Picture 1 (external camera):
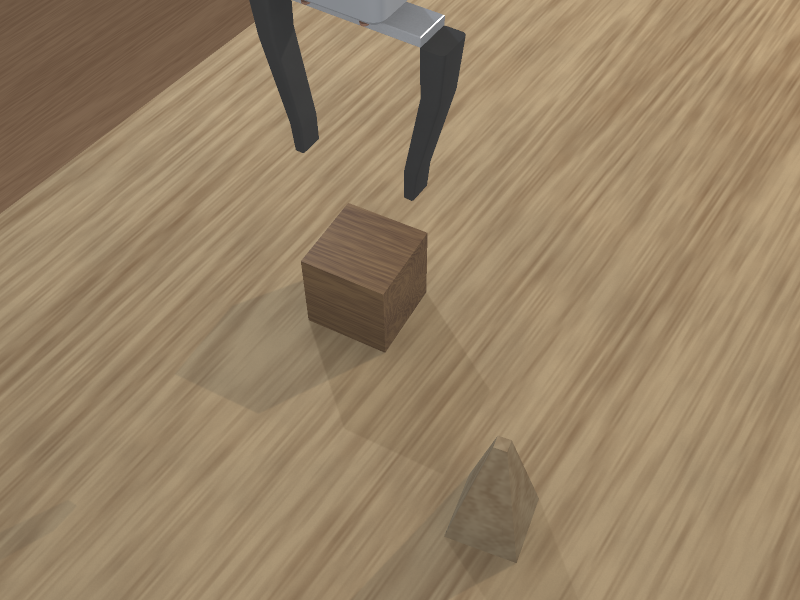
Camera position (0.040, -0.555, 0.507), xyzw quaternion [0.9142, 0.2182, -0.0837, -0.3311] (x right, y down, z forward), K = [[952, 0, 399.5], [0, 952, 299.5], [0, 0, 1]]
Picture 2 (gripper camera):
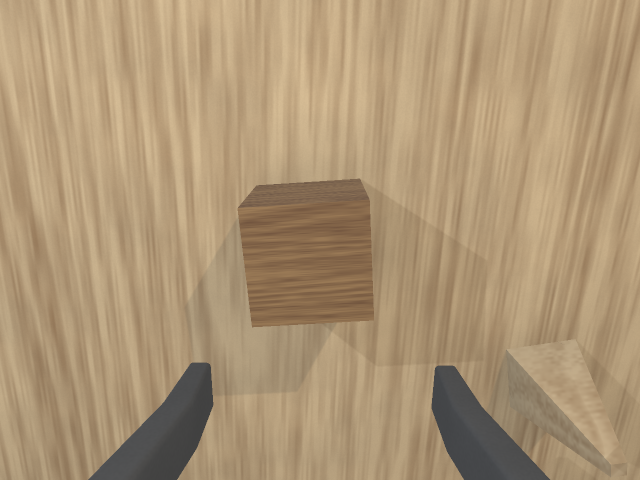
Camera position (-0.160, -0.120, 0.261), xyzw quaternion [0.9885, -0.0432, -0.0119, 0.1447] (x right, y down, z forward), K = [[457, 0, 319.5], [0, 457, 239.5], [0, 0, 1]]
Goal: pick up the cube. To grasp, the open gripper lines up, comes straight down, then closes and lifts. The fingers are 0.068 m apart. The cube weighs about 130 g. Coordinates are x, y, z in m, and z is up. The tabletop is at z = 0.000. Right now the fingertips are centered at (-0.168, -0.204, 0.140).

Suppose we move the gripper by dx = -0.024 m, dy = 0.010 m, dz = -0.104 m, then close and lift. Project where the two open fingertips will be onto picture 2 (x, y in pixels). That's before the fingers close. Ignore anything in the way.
(211, 254) and (341, 256)

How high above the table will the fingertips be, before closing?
0.036 m

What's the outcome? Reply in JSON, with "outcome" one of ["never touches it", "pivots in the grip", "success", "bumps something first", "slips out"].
{"outcome": "bumps something first"}

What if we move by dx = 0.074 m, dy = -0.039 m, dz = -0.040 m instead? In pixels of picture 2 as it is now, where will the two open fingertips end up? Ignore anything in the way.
(427, 397) and (593, 399)

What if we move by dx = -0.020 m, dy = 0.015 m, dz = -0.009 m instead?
(150, 333) and (362, 336)

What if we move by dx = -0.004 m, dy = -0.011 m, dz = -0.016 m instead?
(215, 386) and (410, 389)

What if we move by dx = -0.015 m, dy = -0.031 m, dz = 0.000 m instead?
(182, 471) and (389, 474)
